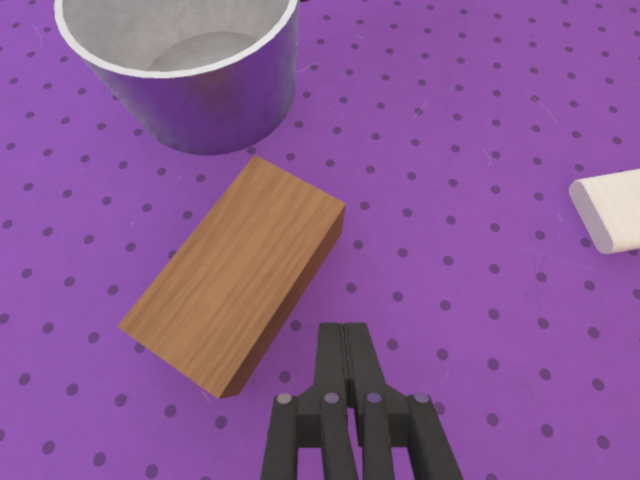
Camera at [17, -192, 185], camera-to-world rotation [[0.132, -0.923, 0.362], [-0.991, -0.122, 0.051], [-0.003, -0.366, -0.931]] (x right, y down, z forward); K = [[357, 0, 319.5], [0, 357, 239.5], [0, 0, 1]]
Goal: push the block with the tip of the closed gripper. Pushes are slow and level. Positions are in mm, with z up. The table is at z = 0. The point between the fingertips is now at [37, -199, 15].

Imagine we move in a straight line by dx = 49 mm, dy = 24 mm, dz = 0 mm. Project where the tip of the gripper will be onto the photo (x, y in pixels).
[306, 231]

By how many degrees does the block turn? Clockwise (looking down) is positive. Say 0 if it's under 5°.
-25
